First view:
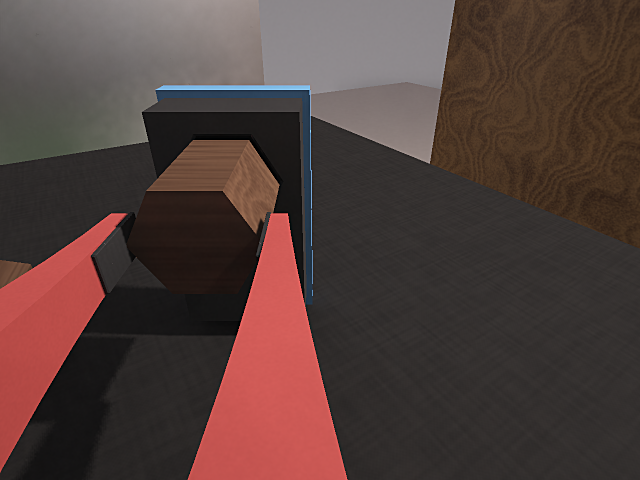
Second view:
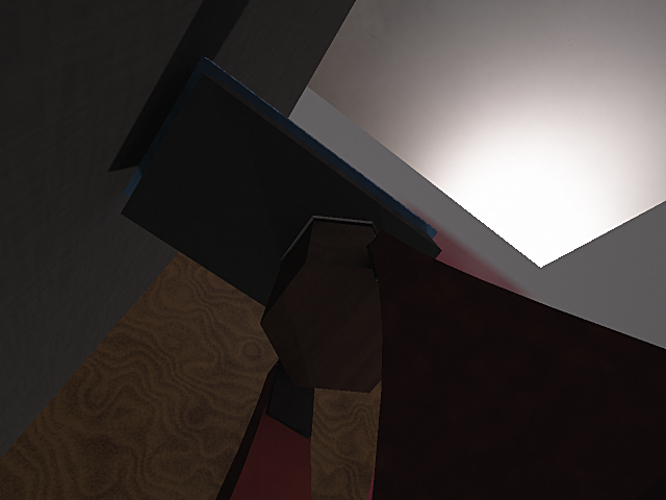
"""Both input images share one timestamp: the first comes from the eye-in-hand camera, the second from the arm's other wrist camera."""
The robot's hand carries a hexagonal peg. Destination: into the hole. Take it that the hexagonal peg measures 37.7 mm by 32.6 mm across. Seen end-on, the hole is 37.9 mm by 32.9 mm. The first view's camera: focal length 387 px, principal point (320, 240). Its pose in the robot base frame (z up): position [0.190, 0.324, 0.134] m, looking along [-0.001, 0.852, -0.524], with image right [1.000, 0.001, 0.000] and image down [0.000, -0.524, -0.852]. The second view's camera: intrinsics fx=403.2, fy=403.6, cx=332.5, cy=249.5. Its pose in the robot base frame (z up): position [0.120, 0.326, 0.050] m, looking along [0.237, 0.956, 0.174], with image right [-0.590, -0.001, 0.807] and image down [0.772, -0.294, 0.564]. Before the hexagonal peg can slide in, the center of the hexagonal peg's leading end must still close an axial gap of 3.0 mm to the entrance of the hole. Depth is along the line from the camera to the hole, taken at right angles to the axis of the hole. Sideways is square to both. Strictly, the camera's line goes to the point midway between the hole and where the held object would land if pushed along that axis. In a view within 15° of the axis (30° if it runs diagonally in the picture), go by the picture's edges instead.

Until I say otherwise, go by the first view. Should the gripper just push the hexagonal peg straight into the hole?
Yes. It's lined up and straight, so guide it straight in.
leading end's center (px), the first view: (227, 184)
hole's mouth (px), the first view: (228, 181)
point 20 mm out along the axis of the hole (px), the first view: (216, 206)
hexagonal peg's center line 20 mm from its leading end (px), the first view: (213, 210)
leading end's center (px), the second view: (337, 271)
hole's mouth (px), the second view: (337, 268)
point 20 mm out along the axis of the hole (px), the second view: (338, 291)
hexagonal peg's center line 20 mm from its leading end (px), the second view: (338, 295)
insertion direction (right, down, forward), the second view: [0.00, -0.29, 0.96]
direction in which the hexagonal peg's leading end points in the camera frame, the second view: [0.00, -0.29, 0.96]
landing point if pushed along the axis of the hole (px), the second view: (337, 268)
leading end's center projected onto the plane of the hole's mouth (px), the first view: (228, 181)
